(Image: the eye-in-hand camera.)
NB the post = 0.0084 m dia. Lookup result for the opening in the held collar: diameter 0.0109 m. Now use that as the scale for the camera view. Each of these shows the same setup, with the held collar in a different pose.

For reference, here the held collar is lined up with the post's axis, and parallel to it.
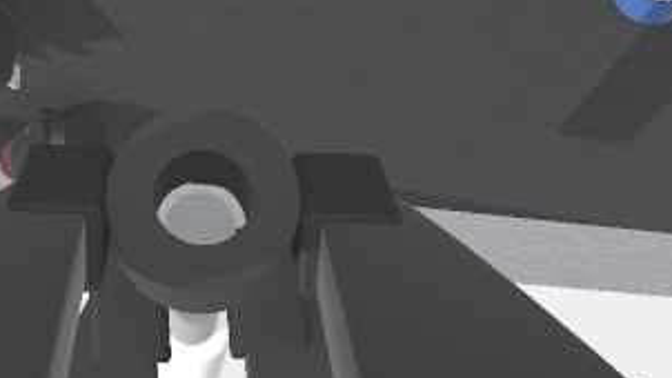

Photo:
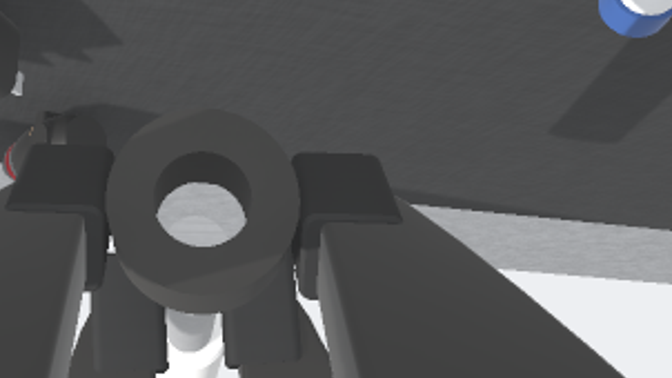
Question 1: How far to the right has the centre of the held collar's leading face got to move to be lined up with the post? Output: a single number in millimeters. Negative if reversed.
-0.4
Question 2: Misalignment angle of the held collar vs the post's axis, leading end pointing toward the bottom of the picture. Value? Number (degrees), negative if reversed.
0
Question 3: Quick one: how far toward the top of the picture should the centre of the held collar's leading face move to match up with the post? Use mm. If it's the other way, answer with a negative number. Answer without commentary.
-0.6
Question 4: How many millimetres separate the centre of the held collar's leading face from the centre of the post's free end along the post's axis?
Unclear when looking along the axis: about 7 to 22 mm. A look from the side would settle it.

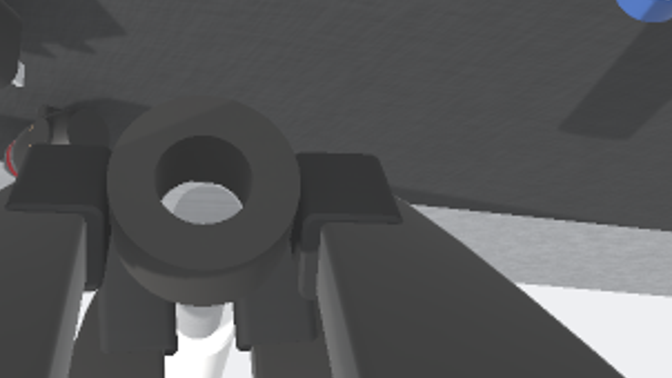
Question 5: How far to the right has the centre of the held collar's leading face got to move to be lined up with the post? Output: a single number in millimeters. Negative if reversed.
0.8
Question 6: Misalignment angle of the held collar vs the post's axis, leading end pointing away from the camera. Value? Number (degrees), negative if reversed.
-8
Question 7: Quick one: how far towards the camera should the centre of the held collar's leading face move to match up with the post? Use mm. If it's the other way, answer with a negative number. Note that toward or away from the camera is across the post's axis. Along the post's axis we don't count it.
-1.2
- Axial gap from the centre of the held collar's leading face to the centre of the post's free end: 2.4 mm

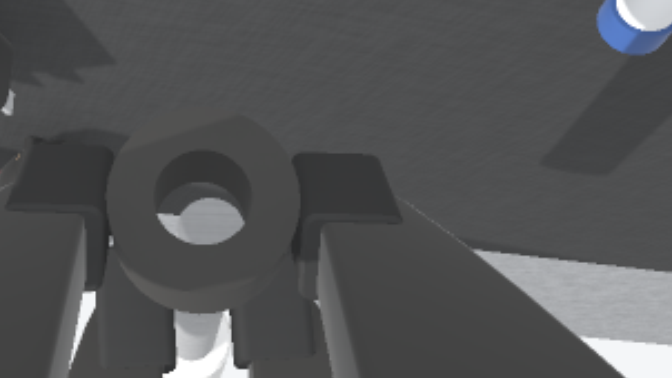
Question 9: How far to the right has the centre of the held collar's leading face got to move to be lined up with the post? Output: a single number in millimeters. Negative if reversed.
1.4
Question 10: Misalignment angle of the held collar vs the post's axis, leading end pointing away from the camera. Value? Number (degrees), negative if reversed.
2
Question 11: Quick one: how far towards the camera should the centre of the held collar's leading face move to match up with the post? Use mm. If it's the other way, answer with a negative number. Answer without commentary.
-0.7
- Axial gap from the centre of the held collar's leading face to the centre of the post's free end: 3.4 mm

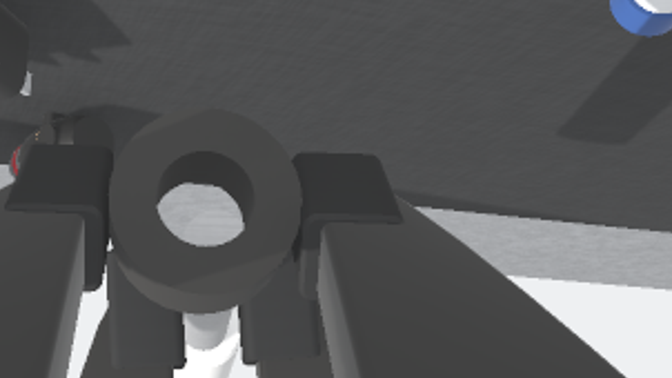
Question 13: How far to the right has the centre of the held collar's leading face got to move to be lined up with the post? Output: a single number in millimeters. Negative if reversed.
2.4
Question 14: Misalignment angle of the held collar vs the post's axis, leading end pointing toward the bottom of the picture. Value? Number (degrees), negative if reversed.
0
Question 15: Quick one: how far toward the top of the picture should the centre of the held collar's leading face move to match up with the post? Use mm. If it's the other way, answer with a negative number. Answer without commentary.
-0.1
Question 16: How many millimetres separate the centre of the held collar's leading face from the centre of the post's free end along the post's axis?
Unclear when looking along the axis: about 6 to 20 mm. A look from the side would settle it.

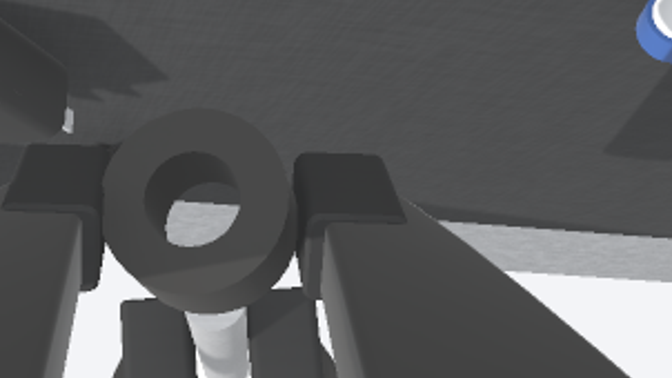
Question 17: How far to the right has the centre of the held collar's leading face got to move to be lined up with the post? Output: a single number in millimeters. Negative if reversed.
-0.4
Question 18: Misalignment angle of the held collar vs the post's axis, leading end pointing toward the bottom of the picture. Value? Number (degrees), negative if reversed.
0
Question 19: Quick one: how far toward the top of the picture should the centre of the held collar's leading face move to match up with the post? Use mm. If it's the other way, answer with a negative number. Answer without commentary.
-4.8
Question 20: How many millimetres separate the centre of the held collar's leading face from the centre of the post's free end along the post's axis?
Unclear when looking along the axis: about 16 to 32 mm. A look from the side would settle it.

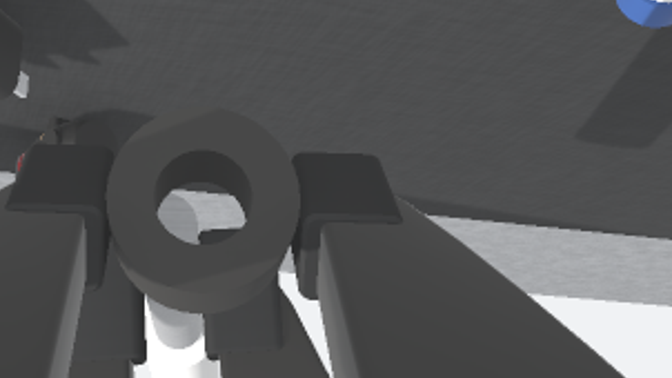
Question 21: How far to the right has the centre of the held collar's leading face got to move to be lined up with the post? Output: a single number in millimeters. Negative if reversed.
-4.5
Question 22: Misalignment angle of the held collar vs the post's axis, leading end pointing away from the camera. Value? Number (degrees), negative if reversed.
1
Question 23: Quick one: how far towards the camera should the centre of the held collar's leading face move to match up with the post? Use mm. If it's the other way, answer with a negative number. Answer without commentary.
-0.7
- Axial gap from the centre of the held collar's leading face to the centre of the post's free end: 1.0 mm
